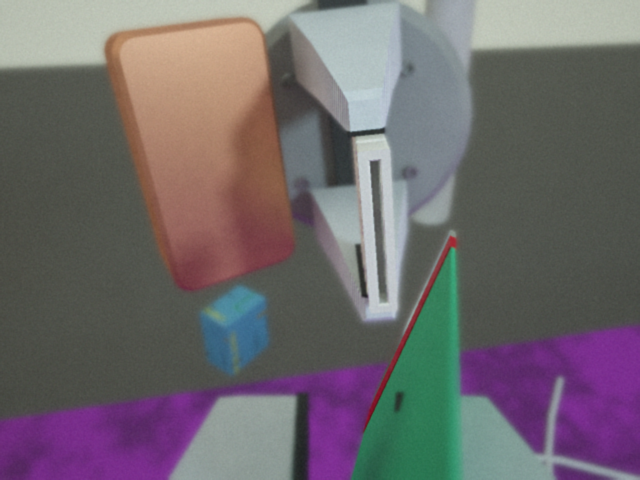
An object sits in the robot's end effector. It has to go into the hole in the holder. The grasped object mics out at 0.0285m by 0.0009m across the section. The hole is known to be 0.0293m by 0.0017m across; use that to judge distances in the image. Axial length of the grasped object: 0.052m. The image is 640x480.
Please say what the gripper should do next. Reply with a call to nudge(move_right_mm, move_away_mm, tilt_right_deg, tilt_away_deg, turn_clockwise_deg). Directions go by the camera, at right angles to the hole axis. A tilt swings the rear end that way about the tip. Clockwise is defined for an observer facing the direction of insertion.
nudge(-2.1, -2.7, 10, 17, -25)
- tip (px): [412, 318]
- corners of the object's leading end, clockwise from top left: [449, 231], [454, 233], [379, 395], [374, 393]
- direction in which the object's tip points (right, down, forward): [0.25, -0.22, 0.94]
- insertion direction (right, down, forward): [0.00, -0.46, 0.89]
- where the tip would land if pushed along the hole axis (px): [393, 248]
